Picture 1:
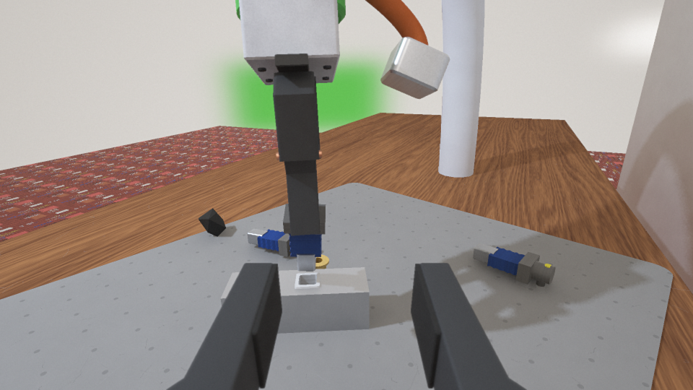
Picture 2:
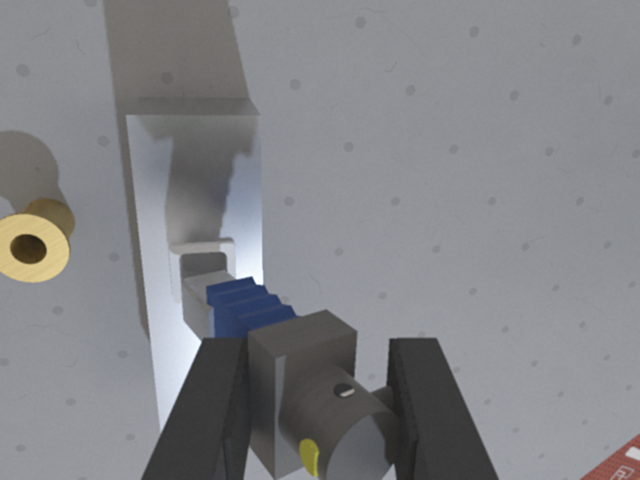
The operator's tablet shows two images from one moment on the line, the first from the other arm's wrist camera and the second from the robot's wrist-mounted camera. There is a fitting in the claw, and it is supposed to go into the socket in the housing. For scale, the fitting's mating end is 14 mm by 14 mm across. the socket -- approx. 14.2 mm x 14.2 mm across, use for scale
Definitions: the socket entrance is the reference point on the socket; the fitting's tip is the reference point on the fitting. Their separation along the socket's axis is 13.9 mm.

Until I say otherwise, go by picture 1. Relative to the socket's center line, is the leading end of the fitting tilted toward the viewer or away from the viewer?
Away
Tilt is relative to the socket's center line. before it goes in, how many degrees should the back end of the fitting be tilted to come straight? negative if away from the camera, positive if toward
-22°
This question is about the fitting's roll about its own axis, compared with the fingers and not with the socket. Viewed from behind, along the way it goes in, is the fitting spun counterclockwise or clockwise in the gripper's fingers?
clockwise
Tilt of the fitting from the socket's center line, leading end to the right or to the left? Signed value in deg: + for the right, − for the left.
-1
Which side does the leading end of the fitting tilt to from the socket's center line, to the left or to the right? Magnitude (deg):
Left, 1°
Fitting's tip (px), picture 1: (306, 264)
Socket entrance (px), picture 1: (307, 279)
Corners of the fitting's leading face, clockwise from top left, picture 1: (298, 257), (315, 257), (314, 271), (297, 271)
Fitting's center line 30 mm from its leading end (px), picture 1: (305, 238)
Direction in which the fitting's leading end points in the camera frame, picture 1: [-0.05, 0.75, 0.66]
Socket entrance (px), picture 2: (204, 273)
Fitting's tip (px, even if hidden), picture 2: (205, 295)
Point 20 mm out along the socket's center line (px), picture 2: (205, 307)
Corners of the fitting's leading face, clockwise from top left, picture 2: (180, 279), (226, 269), (227, 311), (183, 322)
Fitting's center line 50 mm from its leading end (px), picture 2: (299, 389)
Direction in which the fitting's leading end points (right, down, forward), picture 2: [-0.56, -0.30, 0.77]
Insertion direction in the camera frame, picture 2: [-0.21, -0.39, 0.90]
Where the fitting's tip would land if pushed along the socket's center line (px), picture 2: (204, 273)
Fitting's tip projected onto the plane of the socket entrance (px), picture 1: (307, 279)
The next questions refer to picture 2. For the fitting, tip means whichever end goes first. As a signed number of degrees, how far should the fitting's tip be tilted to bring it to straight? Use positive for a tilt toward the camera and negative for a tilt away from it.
+3°
